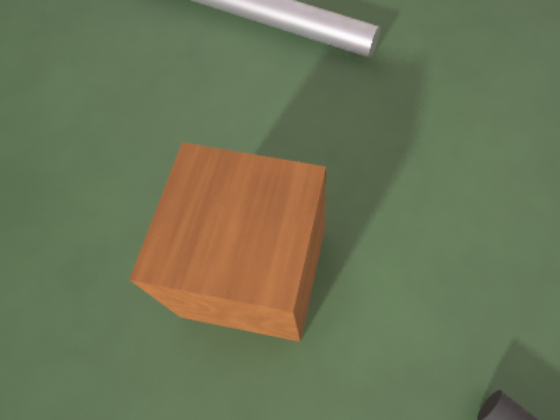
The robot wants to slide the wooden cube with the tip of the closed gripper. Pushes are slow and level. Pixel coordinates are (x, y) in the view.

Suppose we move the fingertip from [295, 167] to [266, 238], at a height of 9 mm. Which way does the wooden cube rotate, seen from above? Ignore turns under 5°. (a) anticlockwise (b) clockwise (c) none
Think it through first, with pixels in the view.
In the view, it goes mostly down.
The center of mass is at [245, 249]. Projected to the push's height, it's at [252, 265].
The push's line passes through the center of mass.
Pushing down, through the center of mass, slides it with almost no turn.
Answer: c
